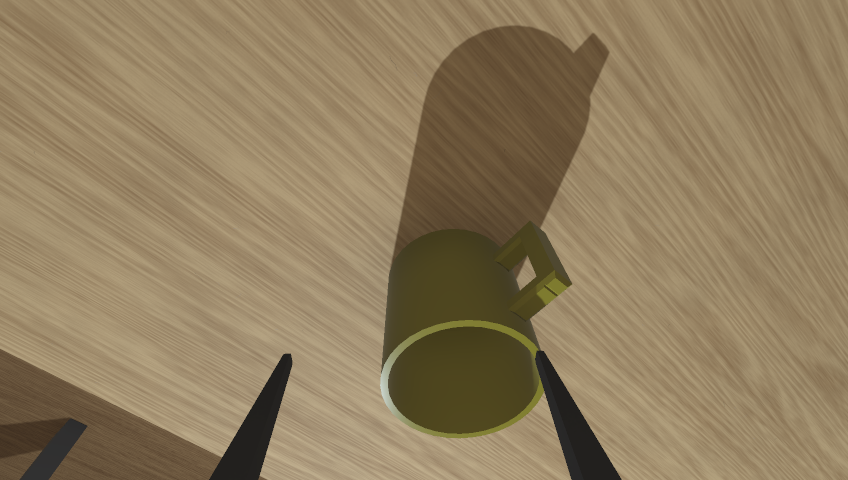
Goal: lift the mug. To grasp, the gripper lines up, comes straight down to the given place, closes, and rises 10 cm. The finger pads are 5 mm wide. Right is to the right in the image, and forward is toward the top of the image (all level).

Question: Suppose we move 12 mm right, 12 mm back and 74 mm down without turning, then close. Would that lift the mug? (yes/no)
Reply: no

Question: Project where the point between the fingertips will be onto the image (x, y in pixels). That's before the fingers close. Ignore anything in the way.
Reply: [437, 263]

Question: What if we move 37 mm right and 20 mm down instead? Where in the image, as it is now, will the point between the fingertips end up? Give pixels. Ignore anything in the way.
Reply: [513, 316]

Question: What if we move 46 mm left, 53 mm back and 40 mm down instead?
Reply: [317, 379]
